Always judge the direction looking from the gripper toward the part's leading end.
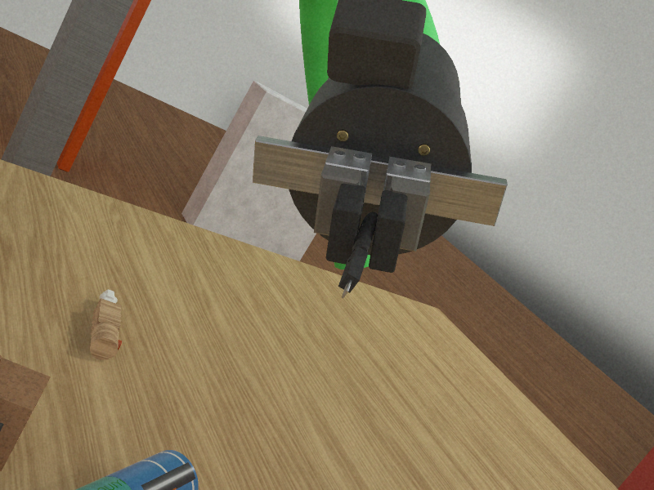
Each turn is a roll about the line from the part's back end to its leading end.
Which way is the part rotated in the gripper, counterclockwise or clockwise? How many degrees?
21 deg counterclockwise
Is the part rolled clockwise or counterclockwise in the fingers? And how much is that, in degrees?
21 deg counterclockwise
